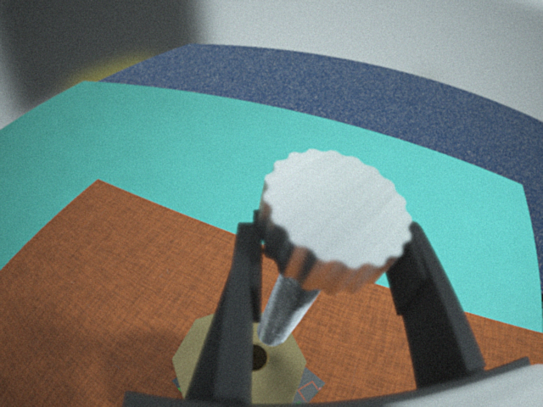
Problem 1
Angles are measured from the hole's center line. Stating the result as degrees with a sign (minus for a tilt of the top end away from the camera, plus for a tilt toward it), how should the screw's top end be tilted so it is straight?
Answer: -6°
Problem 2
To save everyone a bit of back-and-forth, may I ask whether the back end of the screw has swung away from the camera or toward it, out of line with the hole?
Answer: Toward
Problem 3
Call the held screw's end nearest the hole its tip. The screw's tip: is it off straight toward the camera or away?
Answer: Away, by 6°.
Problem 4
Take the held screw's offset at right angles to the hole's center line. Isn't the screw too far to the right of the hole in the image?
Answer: Yes
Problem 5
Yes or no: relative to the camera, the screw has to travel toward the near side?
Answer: Yes
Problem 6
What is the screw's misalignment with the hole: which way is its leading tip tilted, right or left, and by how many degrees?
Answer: Left, 10 degrees
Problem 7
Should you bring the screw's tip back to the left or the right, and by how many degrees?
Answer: The right, 10°
